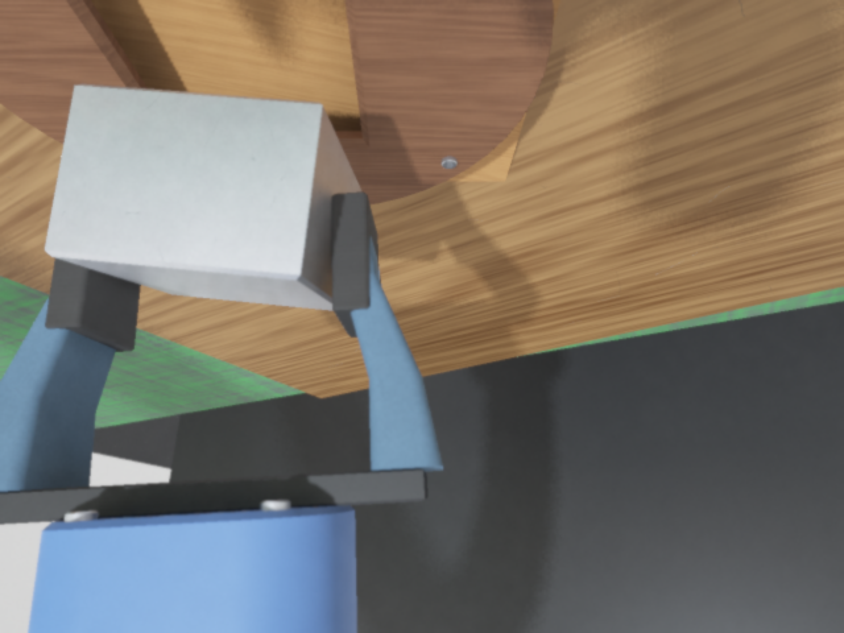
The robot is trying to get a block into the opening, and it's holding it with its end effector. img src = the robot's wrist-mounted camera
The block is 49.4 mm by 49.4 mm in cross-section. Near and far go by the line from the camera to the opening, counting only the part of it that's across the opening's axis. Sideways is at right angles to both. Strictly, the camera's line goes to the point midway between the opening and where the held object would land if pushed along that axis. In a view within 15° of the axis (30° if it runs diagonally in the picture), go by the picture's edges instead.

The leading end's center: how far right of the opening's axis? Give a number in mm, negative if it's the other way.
2.1

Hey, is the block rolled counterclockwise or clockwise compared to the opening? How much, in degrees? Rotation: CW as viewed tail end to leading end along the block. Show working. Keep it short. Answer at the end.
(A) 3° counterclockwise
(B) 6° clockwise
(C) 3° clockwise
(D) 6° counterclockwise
Across its leading end, its midline runs from (146, 135) to (342, 152)
Matched to the opening, that would run from (143, 133) to (343, 154)
So it's rolled about 3° counterclockwise
Final answer: A

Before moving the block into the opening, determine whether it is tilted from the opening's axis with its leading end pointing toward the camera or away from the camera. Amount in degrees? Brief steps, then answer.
If it were straight, the block would be seen about 57° from end-on
It's seen about 70° from end-on
Its tail end leans 70 - 57 = 13° away from the camera, so its leading end points toward the camera
Final answer: toward, 13°

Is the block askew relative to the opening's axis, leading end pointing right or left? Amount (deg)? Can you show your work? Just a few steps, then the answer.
Leading end at (243, 143)
30 mm back along its center line: (225, 267)
If it were straight, that would be at (231, 260)
The difference has a component of 5.7 px left
At about 4.68 px/mm, that's 5.7 / 4.68 = 1.2 mm
Its tail end leans asin(1.2 / 30) = 2° that way, so its leading end points right
Final answer: right, 2°

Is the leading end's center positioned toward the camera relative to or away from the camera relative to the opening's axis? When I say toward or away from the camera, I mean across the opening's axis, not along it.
away

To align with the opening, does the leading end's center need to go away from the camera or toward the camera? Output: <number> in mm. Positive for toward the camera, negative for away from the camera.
5.0
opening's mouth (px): (241, 77)
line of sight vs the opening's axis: 51°
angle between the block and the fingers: 14°
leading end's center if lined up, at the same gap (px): (235, 130)
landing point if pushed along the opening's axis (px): (248, 92)
